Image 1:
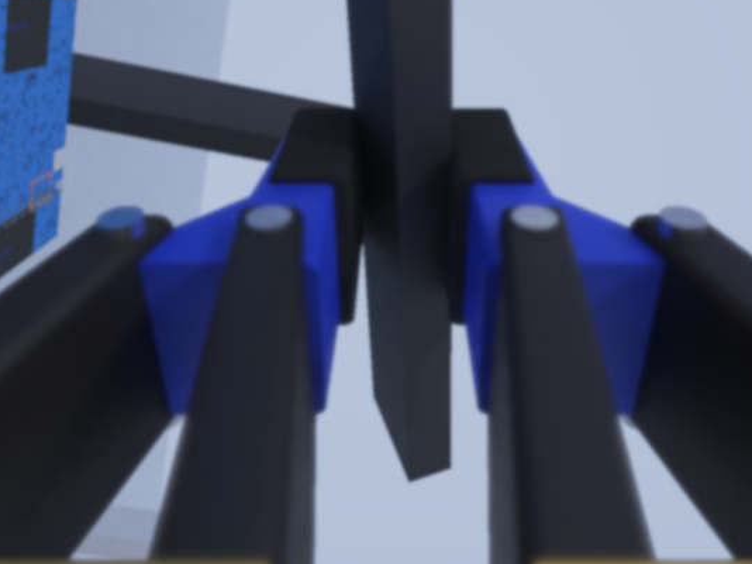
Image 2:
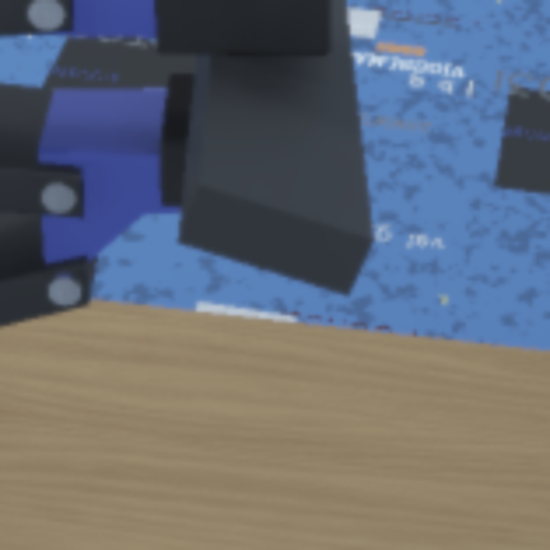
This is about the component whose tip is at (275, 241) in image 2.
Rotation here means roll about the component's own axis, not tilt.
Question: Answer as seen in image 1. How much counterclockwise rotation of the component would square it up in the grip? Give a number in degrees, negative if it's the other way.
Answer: -19
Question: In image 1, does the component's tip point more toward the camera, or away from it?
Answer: Away
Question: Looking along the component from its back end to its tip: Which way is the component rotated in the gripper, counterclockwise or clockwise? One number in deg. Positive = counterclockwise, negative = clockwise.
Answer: 19
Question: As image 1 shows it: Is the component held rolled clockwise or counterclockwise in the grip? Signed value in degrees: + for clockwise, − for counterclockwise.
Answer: -19
